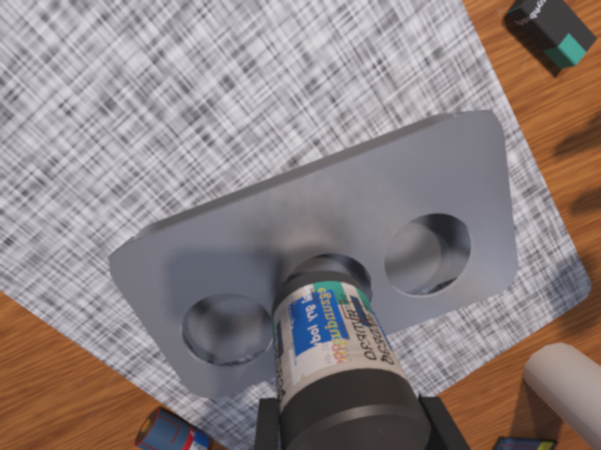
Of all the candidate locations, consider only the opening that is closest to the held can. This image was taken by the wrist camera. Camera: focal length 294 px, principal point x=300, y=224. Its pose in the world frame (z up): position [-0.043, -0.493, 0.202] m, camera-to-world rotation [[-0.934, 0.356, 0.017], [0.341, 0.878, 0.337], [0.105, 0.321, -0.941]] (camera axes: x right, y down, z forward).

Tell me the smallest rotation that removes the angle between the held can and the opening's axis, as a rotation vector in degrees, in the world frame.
[9, -1, 0]
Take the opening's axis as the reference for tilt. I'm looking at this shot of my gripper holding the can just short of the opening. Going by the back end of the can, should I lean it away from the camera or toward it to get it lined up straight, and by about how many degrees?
Toward the camera, 9°
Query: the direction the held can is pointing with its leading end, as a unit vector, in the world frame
[-0.02, -0.16, -0.99]
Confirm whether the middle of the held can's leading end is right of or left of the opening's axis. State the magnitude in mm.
8 mm left
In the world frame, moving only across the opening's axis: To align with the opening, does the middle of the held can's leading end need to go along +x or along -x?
-x
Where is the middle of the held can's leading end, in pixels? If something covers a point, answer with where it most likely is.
x=318, y=306
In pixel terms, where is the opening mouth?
x=328, y=295
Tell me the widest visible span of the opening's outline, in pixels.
92
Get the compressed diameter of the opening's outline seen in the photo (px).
78
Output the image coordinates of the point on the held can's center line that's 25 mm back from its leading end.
x=328, y=341
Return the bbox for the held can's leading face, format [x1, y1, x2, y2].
[274, 271, 360, 337]
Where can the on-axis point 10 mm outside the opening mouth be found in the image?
x=331, y=304
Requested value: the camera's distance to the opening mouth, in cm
18.8 cm
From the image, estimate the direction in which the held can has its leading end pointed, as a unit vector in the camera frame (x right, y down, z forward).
[-0.14, -0.47, 0.87]
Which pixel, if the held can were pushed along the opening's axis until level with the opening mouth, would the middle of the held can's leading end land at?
x=315, y=296
